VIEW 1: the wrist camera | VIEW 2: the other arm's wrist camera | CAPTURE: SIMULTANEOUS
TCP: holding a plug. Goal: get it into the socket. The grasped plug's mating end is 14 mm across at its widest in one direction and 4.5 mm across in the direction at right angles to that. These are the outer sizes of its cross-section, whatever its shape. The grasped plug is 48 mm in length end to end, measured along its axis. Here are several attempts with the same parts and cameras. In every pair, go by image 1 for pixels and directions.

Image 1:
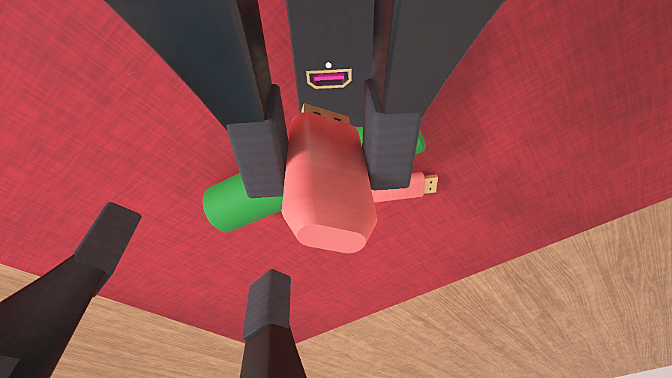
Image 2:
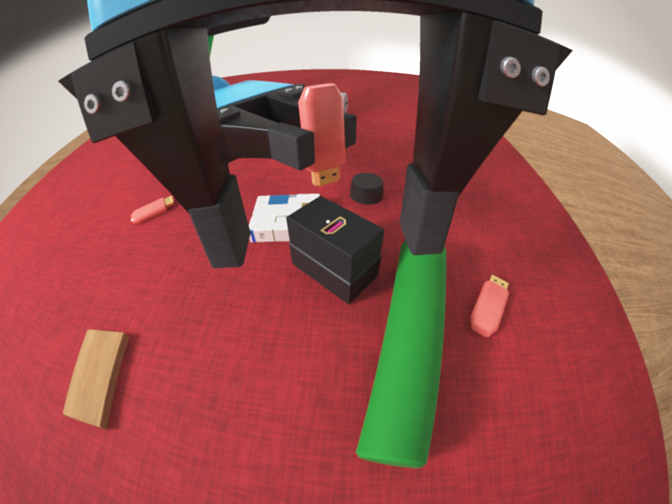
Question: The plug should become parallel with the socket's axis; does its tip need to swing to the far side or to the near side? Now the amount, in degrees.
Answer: Near side, 3°

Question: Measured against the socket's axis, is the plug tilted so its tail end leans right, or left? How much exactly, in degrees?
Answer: 0°

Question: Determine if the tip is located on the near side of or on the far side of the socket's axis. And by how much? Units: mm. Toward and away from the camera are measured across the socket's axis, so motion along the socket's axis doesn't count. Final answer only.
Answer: Near side, 3 mm
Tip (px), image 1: (324, 116)

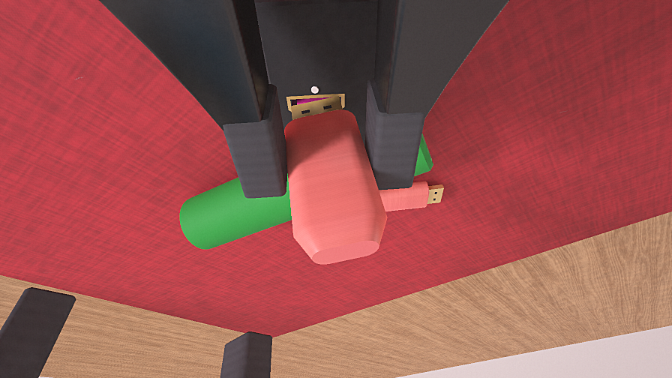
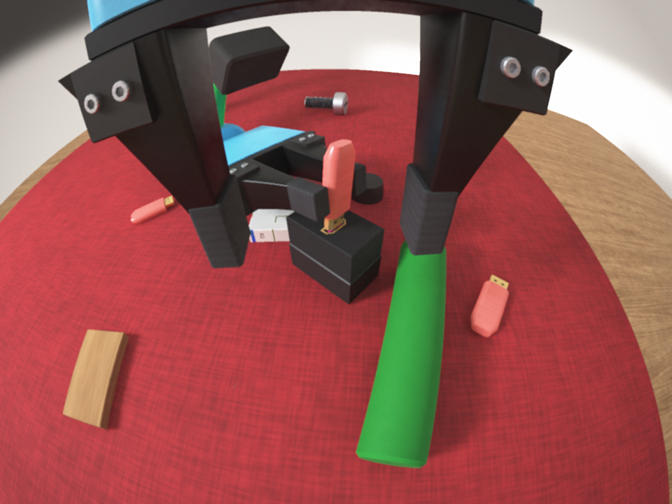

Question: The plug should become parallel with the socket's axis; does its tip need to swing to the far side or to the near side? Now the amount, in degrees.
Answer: 0°

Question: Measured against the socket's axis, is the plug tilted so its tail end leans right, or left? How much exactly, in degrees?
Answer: Right, 6°

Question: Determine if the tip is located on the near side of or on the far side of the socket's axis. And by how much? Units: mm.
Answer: 0 mm
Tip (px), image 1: (316, 106)

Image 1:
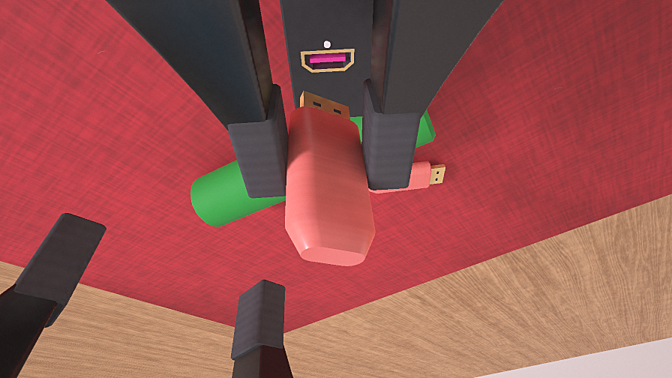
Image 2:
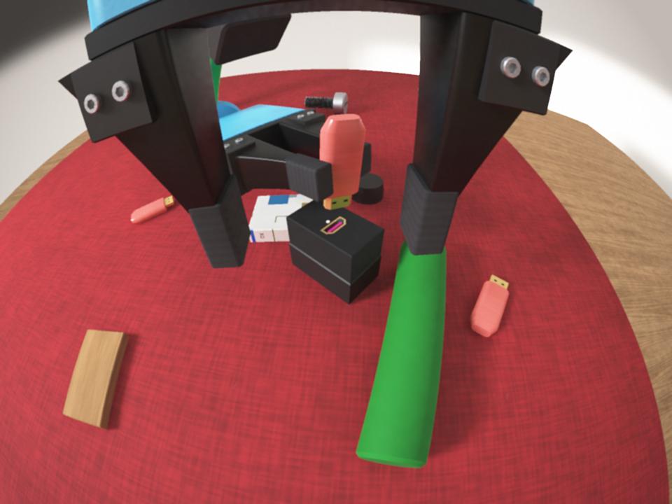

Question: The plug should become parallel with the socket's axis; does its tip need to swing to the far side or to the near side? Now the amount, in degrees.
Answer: Far side, 4°

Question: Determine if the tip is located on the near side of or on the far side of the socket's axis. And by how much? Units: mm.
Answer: Far side, 4 mm
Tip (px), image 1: (323, 104)

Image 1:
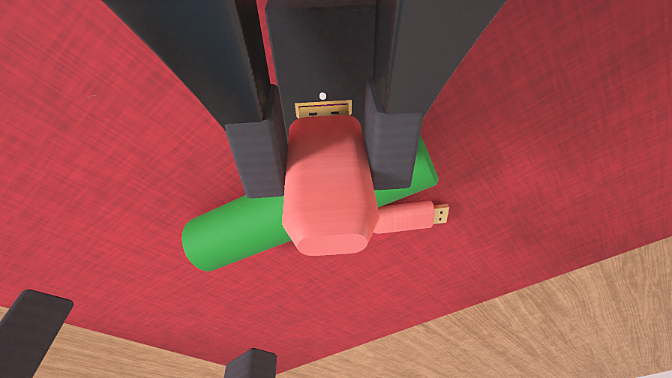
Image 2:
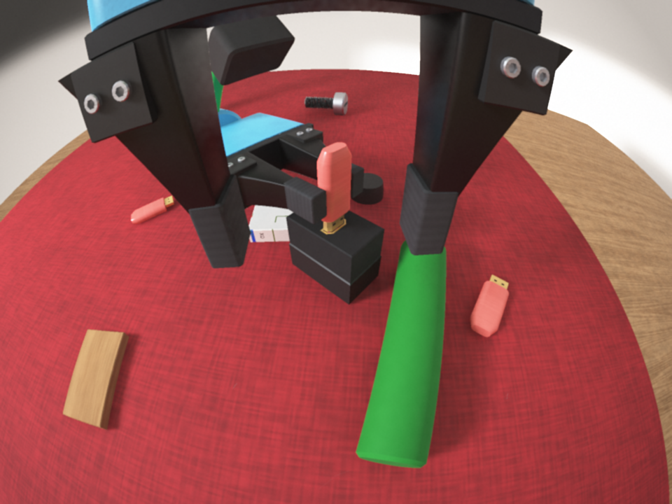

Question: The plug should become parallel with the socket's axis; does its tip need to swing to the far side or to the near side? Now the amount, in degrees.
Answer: 0°

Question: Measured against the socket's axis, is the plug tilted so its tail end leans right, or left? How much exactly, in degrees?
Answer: 0°

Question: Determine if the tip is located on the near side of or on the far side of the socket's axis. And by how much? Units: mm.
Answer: 0 mm
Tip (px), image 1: (323, 112)
